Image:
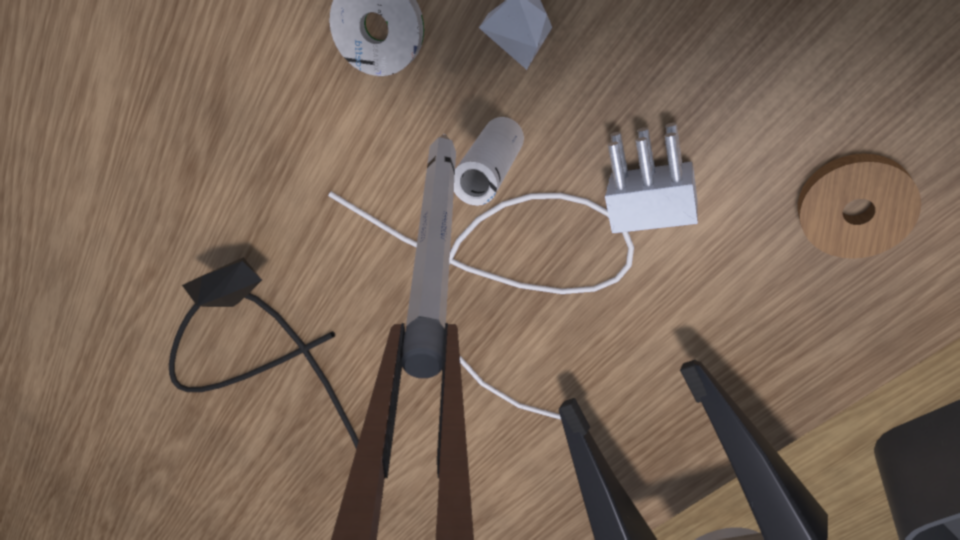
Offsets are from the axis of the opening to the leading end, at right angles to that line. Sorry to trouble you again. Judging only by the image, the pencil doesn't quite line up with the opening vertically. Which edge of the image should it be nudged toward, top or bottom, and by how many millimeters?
Bottom, 20.9 mm

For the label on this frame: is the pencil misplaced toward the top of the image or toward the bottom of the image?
Top

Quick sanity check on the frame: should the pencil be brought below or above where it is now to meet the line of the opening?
Below

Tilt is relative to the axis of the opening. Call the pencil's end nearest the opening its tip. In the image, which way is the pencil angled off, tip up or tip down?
Tip up

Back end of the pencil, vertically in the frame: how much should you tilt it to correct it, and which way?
3°, up

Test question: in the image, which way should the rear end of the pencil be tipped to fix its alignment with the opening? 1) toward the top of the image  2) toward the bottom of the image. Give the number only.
1

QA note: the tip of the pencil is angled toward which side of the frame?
Left

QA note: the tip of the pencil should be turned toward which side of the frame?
Right

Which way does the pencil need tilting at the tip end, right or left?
Right

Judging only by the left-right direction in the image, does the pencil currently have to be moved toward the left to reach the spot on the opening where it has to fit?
No

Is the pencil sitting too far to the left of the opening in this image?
Yes
